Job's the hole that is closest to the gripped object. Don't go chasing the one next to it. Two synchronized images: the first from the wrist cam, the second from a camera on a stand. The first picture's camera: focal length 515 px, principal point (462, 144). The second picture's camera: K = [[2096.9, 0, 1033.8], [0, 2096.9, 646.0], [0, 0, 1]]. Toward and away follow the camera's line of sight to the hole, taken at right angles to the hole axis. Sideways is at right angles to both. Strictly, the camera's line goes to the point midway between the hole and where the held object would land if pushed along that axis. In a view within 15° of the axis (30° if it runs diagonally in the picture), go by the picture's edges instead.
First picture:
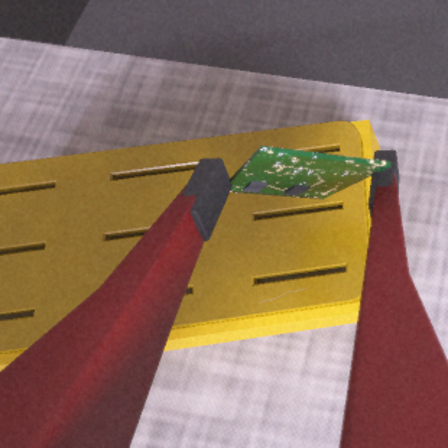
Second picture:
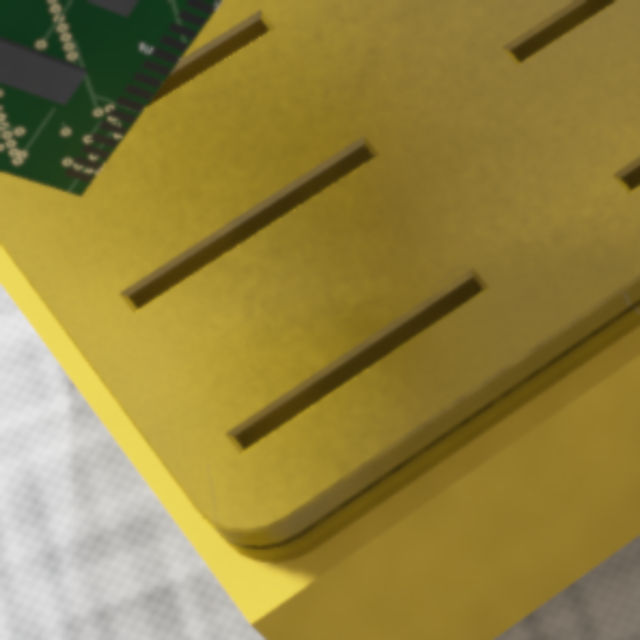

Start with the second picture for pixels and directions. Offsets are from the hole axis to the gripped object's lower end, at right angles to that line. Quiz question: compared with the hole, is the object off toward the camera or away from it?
Away from it
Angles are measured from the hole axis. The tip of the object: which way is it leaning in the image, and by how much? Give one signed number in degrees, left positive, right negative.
-32°
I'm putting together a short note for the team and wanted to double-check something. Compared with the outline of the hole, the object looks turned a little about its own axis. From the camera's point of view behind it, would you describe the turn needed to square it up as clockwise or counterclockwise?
Counterclockwise
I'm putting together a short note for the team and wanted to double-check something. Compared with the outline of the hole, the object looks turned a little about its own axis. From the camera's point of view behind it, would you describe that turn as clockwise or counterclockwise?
Clockwise
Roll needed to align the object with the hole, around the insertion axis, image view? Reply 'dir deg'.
ccw 5
